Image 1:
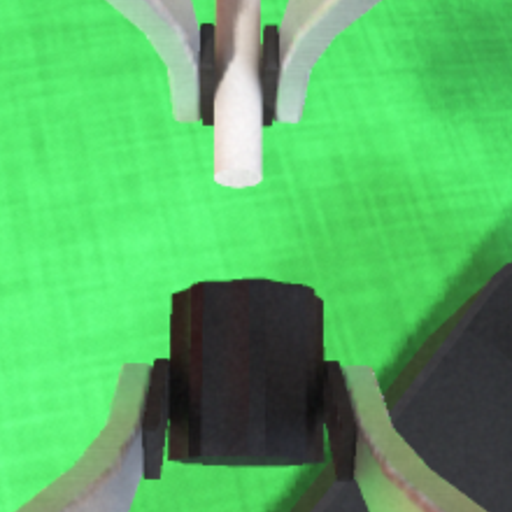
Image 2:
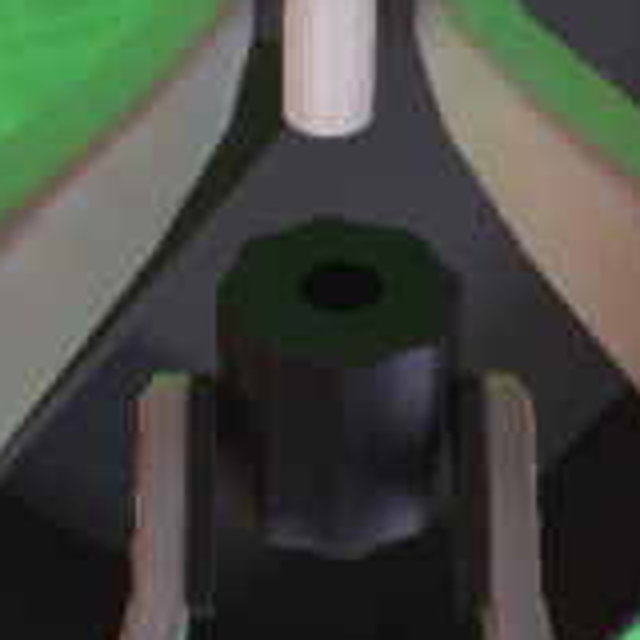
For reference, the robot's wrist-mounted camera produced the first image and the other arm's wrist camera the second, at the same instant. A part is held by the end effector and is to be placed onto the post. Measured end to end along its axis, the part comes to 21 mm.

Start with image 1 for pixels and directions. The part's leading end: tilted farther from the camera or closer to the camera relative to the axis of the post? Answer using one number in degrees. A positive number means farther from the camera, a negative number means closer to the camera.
-1
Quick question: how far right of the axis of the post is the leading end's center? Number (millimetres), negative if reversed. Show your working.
Leading end at [247, 296], post at [238, 178]
Gap along the axis ≈ 16.0 mm
Pushed straight on, it lands at [247, 179]
Its miss has a component of 9.5 px right
Scale that way ≈ 7.64 px/mm
Offset = 9.5 / 7.64 = 1.2 mm
Answer: 1.2
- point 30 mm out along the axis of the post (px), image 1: [236, 405]
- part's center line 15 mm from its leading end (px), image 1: [246, 414]
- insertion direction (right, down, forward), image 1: [0.01, -0.99, 0.16]
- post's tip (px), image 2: [328, 112]
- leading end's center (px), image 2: [340, 286]
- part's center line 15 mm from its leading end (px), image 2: [335, 426]
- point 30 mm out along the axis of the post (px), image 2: [320, 424]
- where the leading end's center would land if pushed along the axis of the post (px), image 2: [345, 108]
